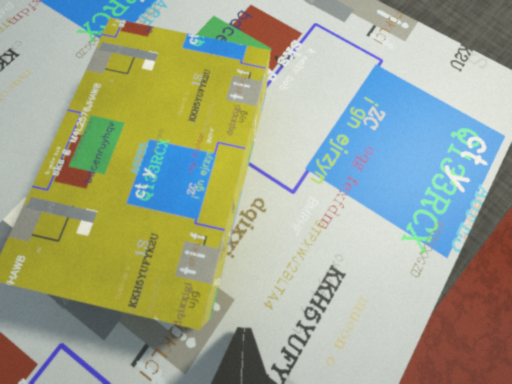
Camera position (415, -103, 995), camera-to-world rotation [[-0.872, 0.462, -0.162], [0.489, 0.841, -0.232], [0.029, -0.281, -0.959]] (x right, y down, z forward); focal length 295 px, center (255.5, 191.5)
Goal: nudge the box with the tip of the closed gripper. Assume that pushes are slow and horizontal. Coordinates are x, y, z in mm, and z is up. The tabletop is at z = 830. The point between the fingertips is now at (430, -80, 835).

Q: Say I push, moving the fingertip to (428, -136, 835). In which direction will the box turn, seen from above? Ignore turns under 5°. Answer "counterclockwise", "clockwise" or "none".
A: clockwise
